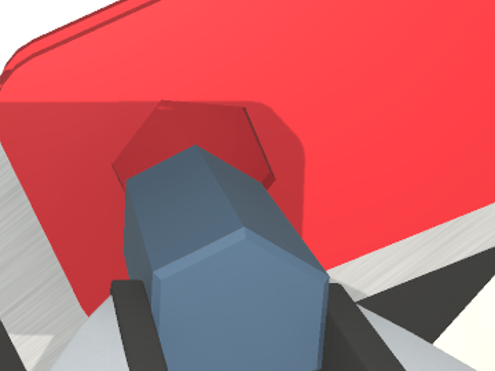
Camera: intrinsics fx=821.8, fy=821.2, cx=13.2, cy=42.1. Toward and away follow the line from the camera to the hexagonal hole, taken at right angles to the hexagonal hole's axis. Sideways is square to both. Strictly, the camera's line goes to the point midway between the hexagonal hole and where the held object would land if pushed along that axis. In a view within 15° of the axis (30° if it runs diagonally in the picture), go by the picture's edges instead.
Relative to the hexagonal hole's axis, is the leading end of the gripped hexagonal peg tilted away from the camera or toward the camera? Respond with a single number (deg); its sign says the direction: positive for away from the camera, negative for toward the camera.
+1
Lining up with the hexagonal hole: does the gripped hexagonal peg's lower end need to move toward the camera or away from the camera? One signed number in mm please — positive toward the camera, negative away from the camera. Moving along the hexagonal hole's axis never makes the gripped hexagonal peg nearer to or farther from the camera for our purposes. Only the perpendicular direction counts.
+2.6
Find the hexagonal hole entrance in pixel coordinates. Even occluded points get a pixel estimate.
(193, 172)
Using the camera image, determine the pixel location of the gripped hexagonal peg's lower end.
(190, 215)
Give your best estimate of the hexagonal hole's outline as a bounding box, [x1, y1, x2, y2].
[115, 100, 272, 241]
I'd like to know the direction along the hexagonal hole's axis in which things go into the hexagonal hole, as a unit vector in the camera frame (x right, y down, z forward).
[0.02, -0.20, 0.98]
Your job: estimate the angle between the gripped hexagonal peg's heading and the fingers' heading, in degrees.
1
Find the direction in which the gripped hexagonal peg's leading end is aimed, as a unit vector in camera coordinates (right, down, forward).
[0.03, -0.19, 0.98]
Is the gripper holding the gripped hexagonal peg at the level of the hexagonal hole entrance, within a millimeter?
No
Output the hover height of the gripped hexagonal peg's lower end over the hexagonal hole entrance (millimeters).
11.8
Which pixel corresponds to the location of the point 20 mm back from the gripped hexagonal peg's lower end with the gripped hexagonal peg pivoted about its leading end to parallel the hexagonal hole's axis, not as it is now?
(212, 264)
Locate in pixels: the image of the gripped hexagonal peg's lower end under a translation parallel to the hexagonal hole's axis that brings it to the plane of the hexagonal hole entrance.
(179, 192)
